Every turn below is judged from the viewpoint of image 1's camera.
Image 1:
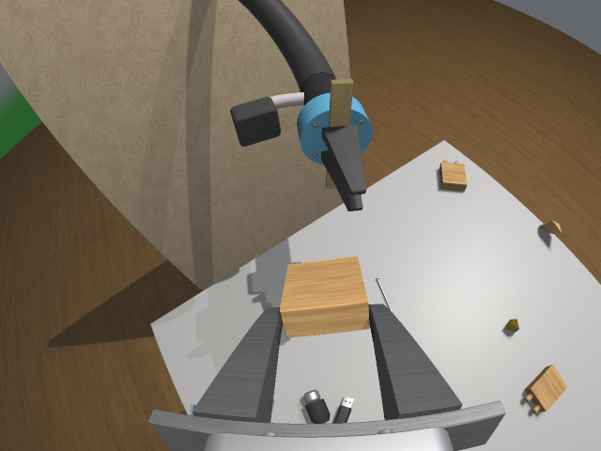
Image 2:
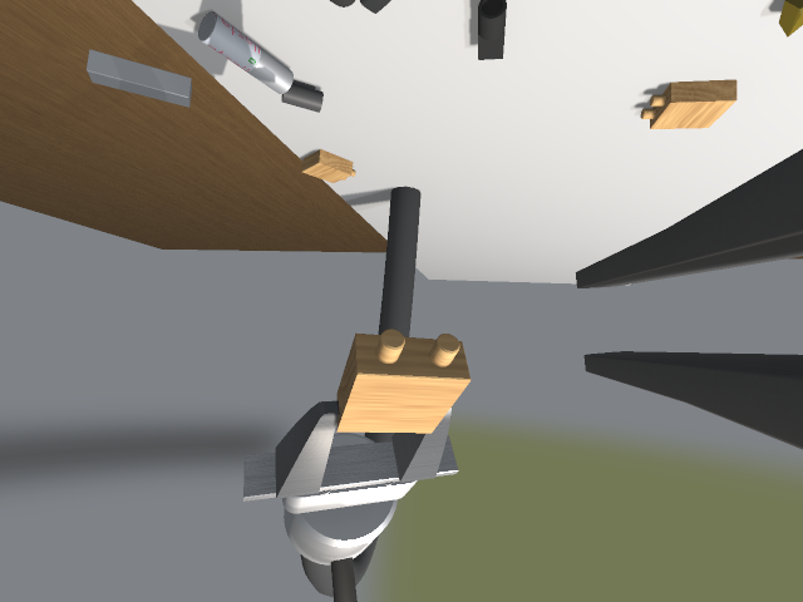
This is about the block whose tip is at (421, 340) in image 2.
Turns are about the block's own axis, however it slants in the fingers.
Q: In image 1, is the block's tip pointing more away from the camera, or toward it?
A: away
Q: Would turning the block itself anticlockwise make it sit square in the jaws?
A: no
